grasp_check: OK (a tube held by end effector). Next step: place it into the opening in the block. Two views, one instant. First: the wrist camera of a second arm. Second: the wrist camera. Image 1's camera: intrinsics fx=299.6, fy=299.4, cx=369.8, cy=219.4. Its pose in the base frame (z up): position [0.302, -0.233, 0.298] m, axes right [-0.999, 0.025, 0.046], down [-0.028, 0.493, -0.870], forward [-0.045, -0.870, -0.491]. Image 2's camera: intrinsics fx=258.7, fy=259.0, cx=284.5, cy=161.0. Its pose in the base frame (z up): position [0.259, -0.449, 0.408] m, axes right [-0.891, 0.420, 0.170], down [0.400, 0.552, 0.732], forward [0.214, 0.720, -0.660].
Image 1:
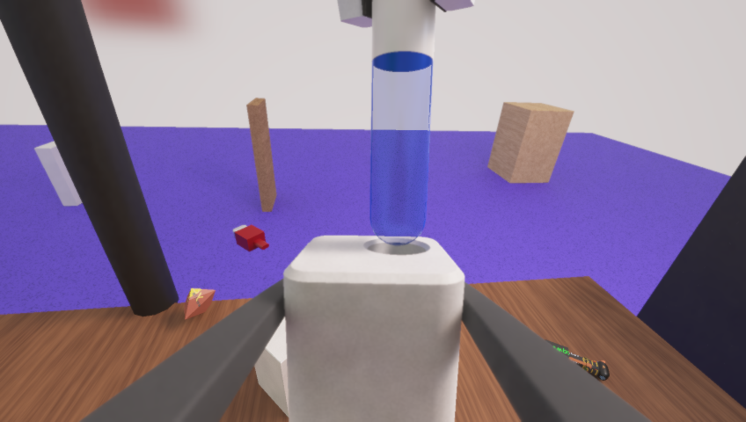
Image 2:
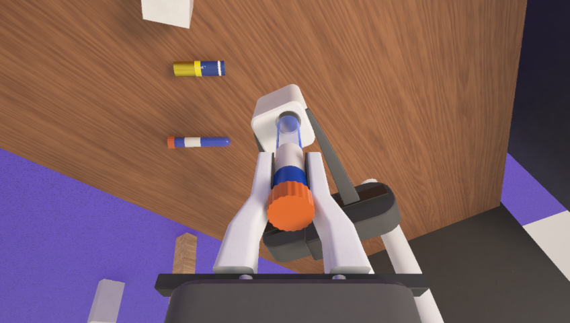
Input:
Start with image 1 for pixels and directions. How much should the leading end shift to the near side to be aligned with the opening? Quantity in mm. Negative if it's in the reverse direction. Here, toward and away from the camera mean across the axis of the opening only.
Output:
0.1
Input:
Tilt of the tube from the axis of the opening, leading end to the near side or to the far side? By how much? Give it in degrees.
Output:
0°
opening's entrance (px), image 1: (396, 245)
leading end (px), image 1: (396, 244)
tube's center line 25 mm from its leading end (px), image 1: (399, 165)
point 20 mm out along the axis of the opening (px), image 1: (398, 182)
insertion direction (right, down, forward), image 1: [-0.01, 0.98, 0.17]
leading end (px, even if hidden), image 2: (288, 122)
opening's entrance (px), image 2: (288, 122)
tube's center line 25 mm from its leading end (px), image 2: (288, 135)
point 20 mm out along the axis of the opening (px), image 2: (288, 132)
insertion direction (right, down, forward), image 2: [0.00, -0.51, 0.86]
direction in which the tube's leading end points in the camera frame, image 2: [0.00, -0.51, 0.86]
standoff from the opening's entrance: 0.4 mm
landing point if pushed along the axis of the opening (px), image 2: (288, 122)
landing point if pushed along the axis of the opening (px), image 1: (396, 245)
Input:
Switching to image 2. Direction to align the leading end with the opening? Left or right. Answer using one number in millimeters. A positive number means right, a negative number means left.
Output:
0.0
